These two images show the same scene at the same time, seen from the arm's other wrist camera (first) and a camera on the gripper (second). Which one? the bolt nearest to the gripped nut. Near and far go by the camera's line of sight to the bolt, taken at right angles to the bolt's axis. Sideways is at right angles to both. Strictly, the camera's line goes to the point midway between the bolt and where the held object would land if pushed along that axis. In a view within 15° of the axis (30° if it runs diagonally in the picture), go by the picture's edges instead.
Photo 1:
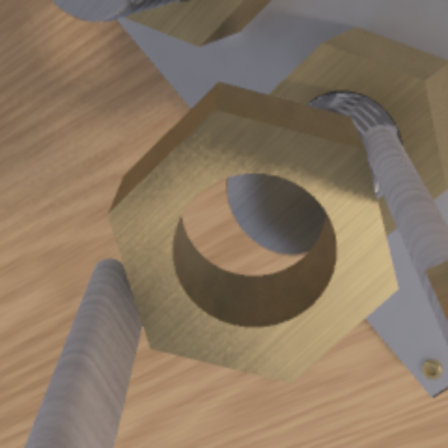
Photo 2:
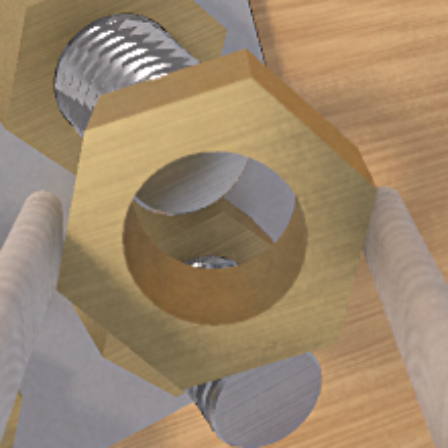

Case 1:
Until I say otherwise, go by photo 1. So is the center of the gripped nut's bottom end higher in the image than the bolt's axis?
yes

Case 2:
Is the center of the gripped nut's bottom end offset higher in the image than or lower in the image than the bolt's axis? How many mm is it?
1 mm higher

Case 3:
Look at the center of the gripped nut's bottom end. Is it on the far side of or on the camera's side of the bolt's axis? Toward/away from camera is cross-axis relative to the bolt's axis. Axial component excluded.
camera's side

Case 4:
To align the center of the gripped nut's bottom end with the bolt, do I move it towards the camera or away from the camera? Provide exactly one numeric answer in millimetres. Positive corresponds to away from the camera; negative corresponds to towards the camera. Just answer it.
1

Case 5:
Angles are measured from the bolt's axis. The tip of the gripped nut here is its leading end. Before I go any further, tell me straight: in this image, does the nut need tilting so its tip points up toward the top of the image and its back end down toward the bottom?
No

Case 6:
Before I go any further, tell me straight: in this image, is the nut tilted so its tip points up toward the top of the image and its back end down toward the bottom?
Yes

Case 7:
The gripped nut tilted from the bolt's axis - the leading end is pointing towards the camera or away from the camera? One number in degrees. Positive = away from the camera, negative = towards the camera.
21.0

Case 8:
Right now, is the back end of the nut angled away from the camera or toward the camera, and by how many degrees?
Toward the camera, 21.0 degrees
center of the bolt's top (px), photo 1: (282, 196)
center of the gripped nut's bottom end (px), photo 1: (254, 207)
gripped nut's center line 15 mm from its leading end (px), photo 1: (254, 239)
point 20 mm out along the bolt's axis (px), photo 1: (231, 235)
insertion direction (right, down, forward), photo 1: [0.42, -0.28, 0.86]
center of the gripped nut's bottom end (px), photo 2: (214, 192)
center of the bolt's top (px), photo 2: (188, 151)
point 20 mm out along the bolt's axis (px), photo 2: (243, 208)
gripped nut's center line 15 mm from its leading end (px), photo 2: (214, 226)
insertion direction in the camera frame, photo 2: [-0.41, -0.41, 0.81]
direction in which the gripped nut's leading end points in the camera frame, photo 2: [-0.01, -0.28, 0.96]
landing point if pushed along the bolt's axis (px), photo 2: (184, 161)
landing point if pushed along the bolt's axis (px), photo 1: (281, 187)

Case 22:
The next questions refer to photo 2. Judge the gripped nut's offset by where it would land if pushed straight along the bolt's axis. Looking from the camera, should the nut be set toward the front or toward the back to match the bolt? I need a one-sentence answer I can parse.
It should be set toward the front.

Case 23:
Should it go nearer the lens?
Yes
